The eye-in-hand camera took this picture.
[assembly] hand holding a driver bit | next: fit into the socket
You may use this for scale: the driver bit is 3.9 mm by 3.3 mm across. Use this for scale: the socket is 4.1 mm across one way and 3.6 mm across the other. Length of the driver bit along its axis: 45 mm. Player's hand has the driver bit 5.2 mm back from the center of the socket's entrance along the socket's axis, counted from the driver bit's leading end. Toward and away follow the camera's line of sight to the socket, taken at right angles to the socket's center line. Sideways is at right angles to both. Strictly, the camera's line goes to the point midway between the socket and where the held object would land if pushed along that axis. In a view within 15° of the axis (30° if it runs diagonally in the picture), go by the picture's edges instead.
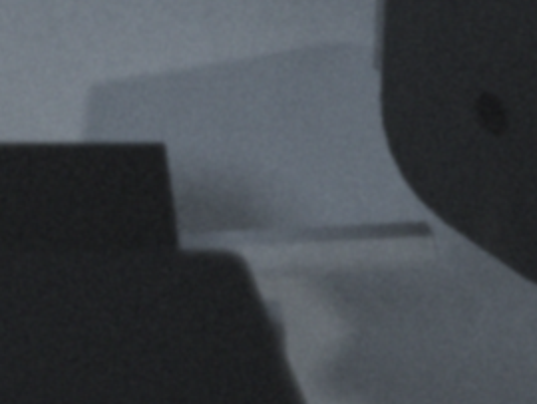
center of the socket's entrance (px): (491, 114)
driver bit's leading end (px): (429, 244)
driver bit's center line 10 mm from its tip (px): (321, 249)
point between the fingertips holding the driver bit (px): (65, 227)
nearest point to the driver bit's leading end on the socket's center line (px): (448, 130)
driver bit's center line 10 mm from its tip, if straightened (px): (344, 281)
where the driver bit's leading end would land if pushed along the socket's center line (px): (471, 226)
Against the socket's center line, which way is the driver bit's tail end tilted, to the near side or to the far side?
far side
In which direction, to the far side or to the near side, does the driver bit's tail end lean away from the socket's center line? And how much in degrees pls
far side, 16 degrees
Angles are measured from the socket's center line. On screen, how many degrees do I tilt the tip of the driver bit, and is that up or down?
17°, up
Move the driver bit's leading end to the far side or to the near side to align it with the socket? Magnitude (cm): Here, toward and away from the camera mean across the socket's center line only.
near side, 0.90 cm
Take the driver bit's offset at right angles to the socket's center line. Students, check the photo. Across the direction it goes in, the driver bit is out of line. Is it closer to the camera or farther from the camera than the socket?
Farther
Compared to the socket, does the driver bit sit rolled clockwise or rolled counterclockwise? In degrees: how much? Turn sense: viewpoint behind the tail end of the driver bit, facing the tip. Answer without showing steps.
clockwise, 5 degrees
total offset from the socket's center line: 1.19 cm
